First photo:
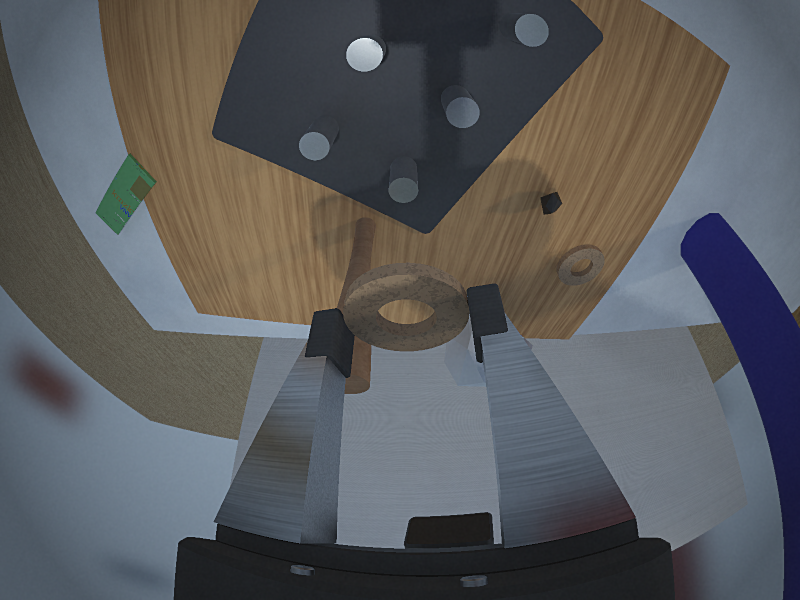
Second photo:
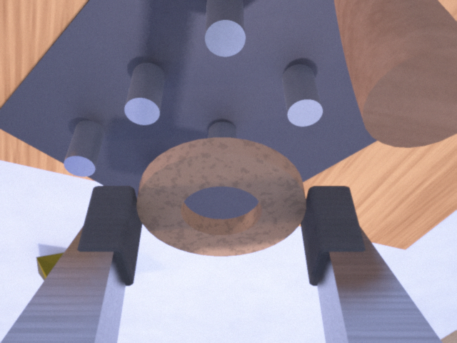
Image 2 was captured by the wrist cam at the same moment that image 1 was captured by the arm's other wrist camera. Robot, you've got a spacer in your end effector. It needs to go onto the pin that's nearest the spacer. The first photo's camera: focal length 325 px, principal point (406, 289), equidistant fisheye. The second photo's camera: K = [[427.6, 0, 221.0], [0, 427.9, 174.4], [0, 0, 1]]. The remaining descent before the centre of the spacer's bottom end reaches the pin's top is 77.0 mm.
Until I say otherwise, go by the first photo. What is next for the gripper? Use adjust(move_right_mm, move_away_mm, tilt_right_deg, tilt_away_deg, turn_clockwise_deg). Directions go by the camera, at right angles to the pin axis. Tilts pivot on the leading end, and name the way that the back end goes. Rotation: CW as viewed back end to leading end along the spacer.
adjust(-1.5, 0.2, 0, 0, 0)

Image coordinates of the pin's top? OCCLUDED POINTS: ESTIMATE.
(403, 190)

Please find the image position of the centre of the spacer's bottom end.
(406, 306)

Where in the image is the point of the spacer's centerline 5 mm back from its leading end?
(406, 318)

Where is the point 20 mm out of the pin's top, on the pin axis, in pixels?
(403, 212)

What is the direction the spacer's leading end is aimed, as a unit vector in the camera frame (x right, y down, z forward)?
[0.00, -0.75, 0.67]

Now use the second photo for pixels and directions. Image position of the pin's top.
(225, 39)

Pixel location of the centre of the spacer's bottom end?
(221, 196)

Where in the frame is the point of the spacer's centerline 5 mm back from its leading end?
(221, 211)

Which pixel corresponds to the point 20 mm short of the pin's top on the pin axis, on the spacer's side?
(225, 69)

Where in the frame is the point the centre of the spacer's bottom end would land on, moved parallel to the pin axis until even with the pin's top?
(221, 38)

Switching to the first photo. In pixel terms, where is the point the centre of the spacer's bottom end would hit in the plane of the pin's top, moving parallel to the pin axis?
(406, 190)

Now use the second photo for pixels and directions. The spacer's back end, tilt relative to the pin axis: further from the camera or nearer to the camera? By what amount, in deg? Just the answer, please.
0 degrees
